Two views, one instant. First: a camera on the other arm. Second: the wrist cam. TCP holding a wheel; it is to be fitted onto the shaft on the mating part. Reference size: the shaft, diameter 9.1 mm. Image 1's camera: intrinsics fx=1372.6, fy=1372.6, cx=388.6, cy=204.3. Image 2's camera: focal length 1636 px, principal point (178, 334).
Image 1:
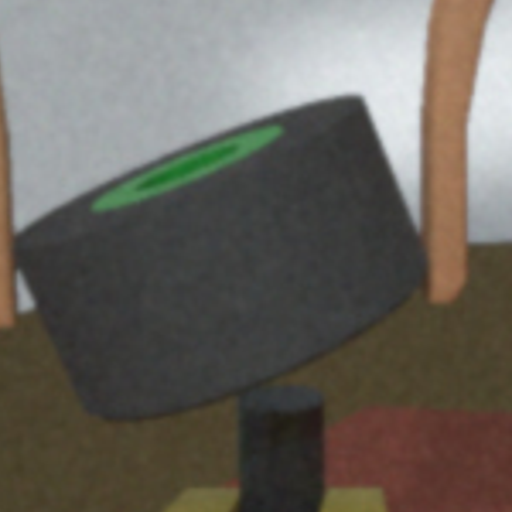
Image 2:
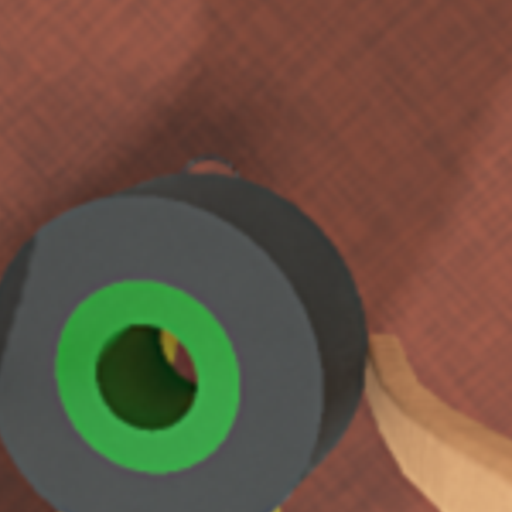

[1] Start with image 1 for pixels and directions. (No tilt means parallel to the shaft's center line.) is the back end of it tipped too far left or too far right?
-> left
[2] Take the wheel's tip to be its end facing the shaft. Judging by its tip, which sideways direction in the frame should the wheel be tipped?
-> Left
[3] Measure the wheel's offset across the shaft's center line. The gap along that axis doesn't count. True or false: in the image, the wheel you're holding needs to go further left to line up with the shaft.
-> False
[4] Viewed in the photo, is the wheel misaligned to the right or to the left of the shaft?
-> Left
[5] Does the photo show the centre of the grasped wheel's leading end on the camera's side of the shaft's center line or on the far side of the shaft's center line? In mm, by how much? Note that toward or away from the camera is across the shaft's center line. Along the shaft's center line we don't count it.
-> 0.9 mm to the far side
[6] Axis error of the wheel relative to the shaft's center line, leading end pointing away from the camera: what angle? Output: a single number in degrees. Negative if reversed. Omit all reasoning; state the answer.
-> 0.7
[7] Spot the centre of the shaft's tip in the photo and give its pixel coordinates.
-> (280, 398)
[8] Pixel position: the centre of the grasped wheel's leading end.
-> (258, 332)
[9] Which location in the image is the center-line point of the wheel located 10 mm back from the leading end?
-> (221, 244)
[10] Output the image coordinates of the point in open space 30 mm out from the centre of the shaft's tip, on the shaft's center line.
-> (275, 108)
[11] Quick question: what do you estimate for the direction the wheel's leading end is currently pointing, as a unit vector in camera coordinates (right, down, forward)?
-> [0.37, 0.91, 0.20]
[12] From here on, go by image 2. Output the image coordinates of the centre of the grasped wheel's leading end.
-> (208, 337)
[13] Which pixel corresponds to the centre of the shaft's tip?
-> (223, 330)
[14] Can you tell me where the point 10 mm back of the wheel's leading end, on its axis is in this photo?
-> (176, 358)
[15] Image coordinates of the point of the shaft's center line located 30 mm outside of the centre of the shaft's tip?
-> (231, 411)
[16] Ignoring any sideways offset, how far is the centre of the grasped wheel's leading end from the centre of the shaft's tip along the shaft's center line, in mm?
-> 6.8 mm
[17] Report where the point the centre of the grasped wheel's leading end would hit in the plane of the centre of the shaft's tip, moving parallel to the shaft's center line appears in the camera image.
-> (207, 321)
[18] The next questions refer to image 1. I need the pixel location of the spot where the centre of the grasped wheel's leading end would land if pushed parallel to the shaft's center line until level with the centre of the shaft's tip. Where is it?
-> (260, 396)
